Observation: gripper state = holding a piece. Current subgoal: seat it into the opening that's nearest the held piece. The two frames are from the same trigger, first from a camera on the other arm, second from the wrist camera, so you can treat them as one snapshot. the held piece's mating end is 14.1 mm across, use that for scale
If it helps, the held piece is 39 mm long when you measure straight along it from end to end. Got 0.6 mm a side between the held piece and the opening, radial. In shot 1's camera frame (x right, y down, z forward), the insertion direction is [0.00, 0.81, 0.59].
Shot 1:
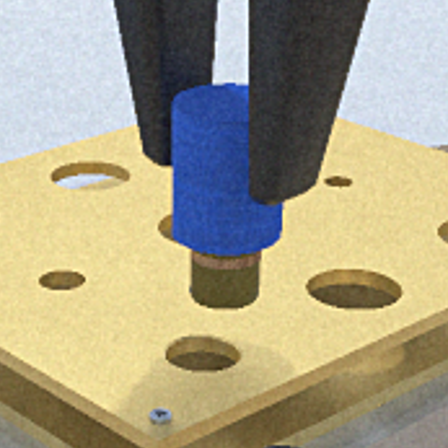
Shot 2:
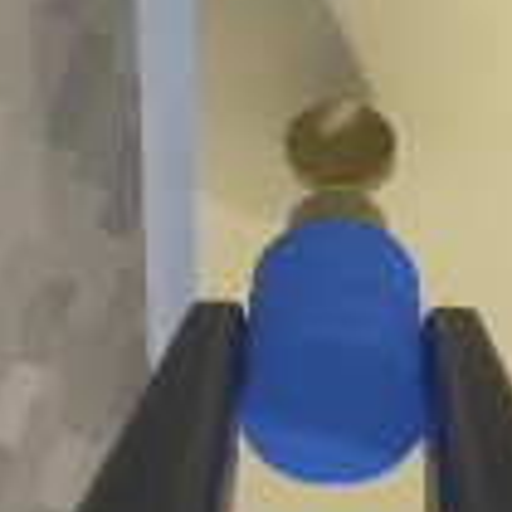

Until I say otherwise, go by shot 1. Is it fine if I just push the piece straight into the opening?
Not yet. Shift the piece 3.9 mm left and 3.9 mm toward the camera. Then slide it straight in.
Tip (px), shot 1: (224, 294)
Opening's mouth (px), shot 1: (202, 352)
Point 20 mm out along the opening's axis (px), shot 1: (205, 261)
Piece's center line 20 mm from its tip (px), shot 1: (227, 200)
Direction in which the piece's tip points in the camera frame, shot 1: [0.01, 0.80, 0.60]
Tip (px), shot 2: (337, 231)
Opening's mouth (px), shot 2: (340, 151)
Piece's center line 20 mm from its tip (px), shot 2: (334, 319)
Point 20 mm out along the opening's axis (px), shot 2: (338, 233)
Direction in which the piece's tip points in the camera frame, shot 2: [0.00, -0.65, 0.76]
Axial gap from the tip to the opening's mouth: 11.2 mm
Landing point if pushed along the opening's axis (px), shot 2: (338, 186)
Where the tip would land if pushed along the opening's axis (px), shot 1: (222, 344)
